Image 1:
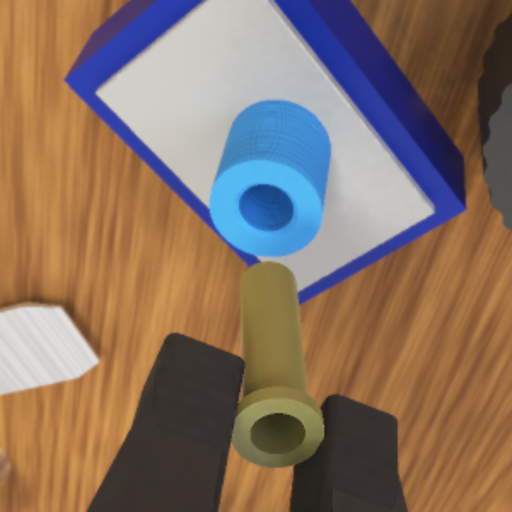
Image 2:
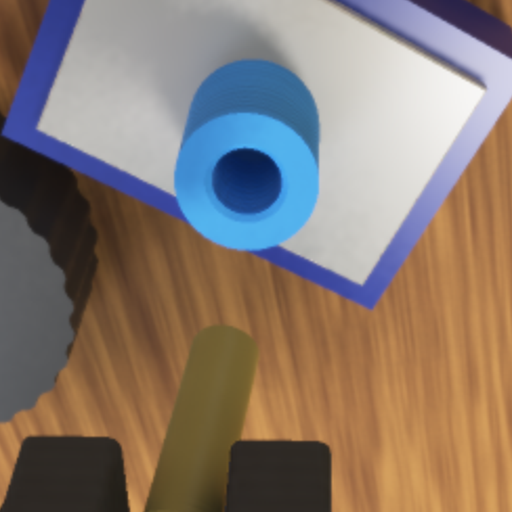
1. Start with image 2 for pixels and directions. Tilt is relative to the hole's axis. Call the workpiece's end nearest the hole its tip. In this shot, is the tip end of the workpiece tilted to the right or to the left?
It's tilted to the right.
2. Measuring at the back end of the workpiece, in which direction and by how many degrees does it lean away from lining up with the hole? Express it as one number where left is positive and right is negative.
+5°
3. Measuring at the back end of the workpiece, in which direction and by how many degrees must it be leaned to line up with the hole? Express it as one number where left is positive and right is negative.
-5°
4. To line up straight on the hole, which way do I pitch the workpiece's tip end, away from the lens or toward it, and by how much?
Away from the lens, 10°
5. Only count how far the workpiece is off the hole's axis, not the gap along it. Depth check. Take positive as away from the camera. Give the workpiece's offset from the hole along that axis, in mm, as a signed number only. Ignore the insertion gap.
+7.9
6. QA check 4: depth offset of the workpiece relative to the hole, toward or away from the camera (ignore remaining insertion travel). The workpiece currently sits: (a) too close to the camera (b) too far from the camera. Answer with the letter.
b
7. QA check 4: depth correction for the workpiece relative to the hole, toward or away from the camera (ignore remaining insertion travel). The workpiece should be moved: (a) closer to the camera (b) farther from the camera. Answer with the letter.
a
